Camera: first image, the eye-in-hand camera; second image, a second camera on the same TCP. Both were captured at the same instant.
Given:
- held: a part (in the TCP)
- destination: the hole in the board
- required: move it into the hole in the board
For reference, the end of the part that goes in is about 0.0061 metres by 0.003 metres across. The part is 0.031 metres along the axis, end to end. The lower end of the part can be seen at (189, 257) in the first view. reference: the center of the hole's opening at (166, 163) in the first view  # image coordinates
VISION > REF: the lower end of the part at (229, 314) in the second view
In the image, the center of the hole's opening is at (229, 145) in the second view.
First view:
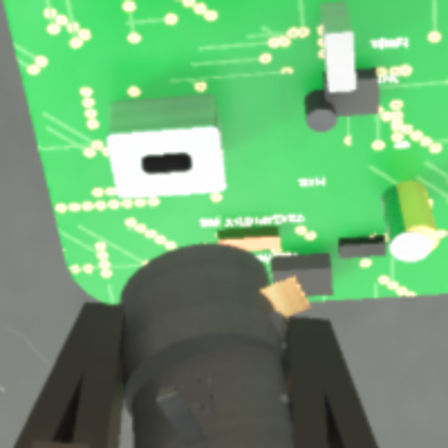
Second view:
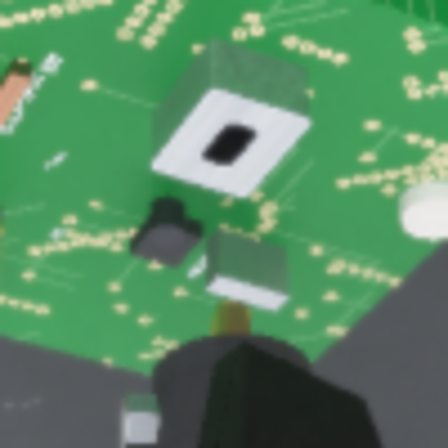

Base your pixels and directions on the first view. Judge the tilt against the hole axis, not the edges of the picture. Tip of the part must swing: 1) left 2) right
2
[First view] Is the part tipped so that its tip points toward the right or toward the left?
Its tip points toward the left.
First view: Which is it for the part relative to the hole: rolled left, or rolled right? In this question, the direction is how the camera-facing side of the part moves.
left
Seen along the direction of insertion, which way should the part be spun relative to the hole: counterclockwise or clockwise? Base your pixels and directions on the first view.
It should be spun clockwise.
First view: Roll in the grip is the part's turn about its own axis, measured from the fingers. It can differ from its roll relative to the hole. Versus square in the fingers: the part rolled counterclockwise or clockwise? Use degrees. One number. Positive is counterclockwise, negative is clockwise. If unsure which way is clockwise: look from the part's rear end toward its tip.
25.6
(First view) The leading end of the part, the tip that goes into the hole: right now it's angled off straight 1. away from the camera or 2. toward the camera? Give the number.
1
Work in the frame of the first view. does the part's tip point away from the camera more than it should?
yes
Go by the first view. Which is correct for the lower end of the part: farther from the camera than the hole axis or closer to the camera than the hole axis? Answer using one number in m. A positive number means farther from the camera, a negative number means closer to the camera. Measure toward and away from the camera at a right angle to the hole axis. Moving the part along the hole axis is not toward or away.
-0.0016
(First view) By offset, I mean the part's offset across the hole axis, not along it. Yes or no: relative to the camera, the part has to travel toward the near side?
No
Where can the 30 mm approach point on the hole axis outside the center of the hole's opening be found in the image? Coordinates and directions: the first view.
(161, 364)
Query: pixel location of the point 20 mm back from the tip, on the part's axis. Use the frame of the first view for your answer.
(207, 403)
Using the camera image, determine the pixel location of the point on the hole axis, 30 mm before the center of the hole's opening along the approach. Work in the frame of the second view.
(236, 435)
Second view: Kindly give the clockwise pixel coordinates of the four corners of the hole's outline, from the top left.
(229, 121), (259, 131), (229, 167), (199, 158)
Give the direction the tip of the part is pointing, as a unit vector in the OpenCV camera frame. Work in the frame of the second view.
[0.01, -0.75, 0.67]
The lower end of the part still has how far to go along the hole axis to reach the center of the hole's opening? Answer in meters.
0.0168 m
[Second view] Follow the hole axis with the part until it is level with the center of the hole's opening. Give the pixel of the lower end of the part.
(225, 165)
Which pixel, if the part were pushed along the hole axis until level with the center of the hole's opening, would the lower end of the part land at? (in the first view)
(189, 155)
